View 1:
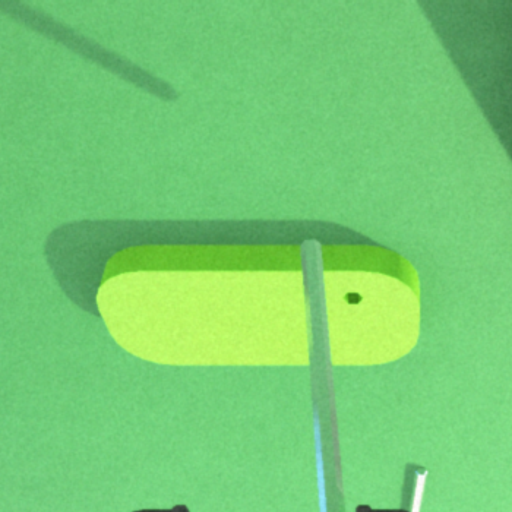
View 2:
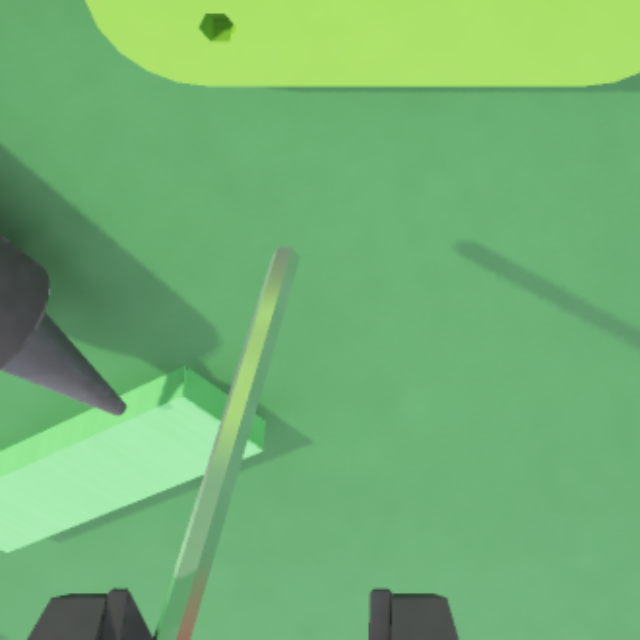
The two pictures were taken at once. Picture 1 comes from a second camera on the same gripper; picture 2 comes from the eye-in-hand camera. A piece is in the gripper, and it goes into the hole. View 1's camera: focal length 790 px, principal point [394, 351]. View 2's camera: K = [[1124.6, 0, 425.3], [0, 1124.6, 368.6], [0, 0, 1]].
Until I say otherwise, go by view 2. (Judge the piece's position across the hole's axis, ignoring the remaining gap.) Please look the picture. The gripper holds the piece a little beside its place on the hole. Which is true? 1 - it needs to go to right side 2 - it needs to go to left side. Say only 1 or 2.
2
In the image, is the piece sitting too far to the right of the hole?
Yes
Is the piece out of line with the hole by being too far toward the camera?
No
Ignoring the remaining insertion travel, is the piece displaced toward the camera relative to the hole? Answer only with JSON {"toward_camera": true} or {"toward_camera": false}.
{"toward_camera": false}
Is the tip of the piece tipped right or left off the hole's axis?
right
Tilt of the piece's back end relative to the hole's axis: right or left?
left
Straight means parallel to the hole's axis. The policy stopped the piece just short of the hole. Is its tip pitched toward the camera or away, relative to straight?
Its tip is pitched away from the camera.
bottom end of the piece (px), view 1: [310, 244]
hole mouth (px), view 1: [352, 298]
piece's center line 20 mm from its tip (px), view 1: [319, 357]
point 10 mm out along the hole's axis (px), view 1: [351, 342]
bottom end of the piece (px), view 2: [286, 255]
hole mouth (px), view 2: [217, 27]
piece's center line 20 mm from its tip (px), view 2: [245, 391]
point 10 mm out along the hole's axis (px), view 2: [206, 95]
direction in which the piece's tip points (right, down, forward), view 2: [0.12, -0.74, 0.66]
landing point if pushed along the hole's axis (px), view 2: [292, 196]
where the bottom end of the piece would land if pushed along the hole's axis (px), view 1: [314, 203]
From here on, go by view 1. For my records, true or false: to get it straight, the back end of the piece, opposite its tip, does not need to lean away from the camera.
True
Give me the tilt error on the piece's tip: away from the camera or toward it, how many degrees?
Toward the camera, 5°
